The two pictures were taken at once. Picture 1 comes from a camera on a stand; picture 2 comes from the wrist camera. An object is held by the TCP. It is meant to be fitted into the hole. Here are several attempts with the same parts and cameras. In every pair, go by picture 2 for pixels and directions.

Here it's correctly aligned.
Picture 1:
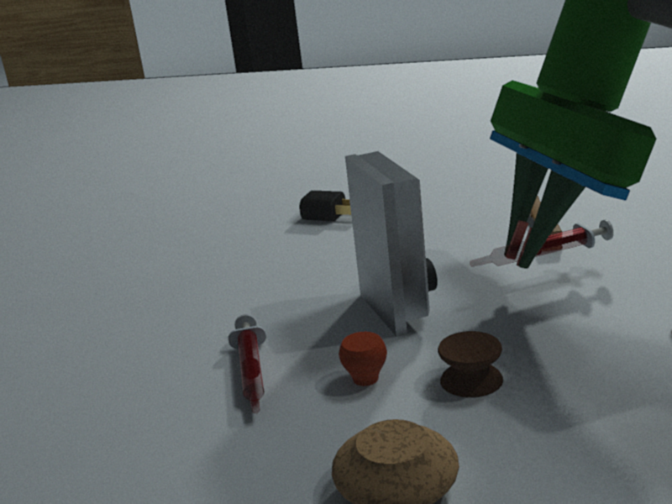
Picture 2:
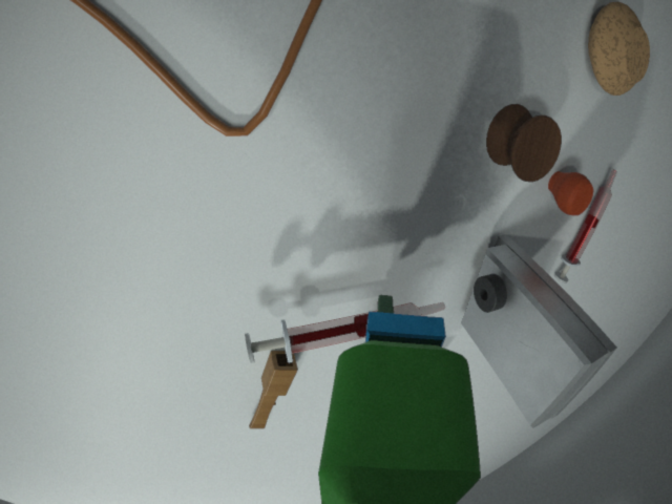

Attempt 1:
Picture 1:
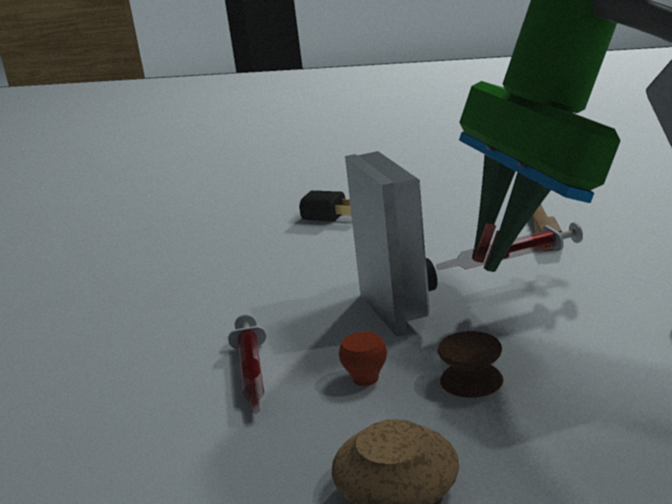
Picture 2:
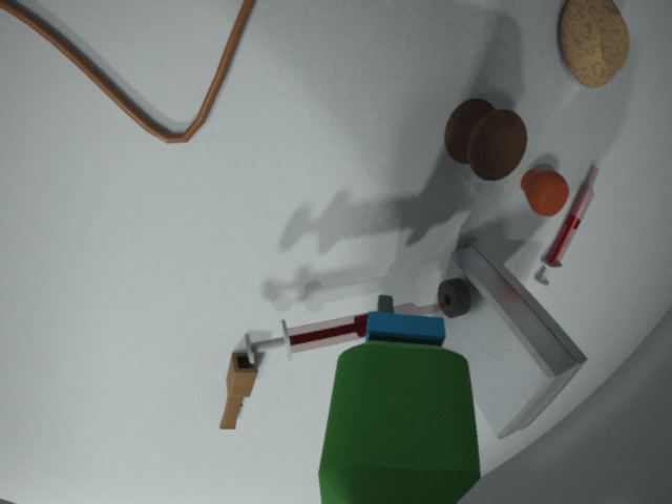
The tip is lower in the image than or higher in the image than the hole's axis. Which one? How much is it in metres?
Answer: Lower, 0.0024 m

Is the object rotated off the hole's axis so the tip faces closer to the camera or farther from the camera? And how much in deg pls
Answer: 0.0 degrees

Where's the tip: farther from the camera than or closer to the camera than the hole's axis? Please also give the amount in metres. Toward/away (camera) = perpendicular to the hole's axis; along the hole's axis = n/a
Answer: Closer, 0.0020 m
